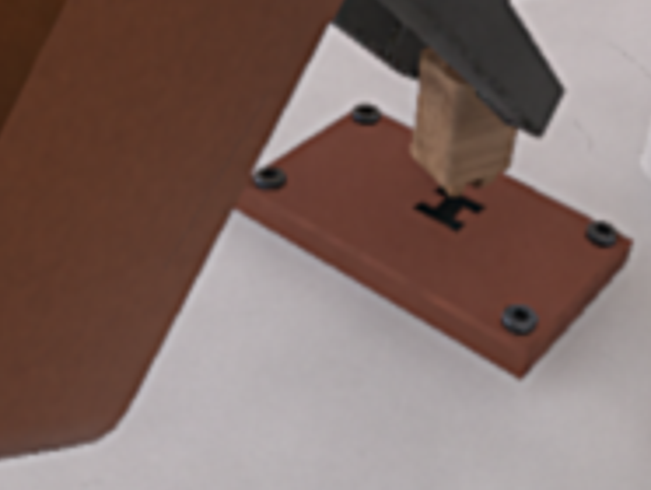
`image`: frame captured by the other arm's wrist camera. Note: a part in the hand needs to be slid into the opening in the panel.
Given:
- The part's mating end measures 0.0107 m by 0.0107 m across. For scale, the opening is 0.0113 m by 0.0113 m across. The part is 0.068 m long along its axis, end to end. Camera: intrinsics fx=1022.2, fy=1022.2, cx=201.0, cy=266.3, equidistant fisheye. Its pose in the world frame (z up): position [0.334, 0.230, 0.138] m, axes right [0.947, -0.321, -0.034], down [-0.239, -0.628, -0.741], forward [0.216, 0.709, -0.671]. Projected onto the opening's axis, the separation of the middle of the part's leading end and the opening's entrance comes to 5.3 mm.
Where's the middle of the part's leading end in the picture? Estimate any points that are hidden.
(458, 180)
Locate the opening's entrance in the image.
(449, 207)
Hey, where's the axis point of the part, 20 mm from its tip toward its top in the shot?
(470, 98)
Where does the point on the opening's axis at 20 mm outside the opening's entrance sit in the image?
(461, 127)
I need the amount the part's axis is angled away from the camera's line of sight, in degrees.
54°
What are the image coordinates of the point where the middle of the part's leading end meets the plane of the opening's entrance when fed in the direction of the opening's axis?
(454, 200)
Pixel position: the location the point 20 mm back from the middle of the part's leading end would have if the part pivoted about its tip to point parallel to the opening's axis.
(470, 98)
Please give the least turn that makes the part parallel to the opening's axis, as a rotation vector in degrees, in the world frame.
[0, 0, 0]
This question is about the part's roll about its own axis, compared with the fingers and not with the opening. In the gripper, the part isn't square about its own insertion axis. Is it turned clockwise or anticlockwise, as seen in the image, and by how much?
clockwise, 23°
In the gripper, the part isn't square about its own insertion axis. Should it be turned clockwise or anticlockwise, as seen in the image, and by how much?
anticlockwise, 23°
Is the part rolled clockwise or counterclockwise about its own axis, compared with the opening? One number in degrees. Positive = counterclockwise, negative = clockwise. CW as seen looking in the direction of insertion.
-23
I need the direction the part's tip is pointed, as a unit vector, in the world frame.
[0.00, 0.00, -1.00]
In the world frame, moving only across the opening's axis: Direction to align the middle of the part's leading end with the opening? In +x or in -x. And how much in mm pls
-x, 2.2 mm
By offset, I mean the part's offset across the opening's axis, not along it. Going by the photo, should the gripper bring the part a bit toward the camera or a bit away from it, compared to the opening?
A bit toward the camera, 2.6 mm.
